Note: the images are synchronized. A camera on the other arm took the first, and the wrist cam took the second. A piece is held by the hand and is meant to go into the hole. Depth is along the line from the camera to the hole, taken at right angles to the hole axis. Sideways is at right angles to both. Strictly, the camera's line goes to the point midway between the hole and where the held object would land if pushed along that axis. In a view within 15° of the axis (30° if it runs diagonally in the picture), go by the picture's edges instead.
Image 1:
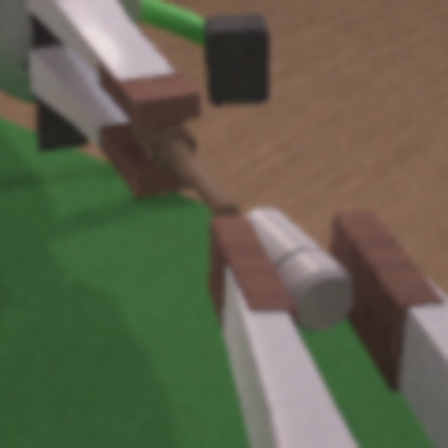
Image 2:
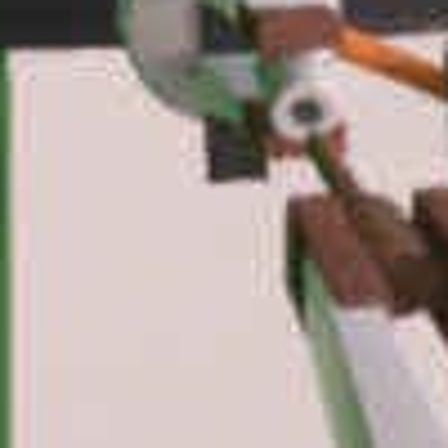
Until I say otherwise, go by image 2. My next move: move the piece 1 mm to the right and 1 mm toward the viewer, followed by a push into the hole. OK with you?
Not yet. Swing the piece's rear end 3° to the left and 2° away from the viewer, pivoting on its tip. Then make that move, and push it straight in.
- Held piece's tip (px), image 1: (229, 215)
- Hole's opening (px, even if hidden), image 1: (258, 237)
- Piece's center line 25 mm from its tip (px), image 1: (190, 168)
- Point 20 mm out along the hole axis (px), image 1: (218, 198)
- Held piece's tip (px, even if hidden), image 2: (316, 142)
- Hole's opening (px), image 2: (305, 113)
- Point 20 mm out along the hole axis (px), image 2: (325, 155)
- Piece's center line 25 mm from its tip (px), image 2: (348, 195)
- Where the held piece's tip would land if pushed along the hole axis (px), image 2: (305, 119)
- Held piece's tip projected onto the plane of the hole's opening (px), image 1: (252, 238)
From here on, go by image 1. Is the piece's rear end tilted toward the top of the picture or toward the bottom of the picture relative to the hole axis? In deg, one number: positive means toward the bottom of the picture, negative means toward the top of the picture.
-3
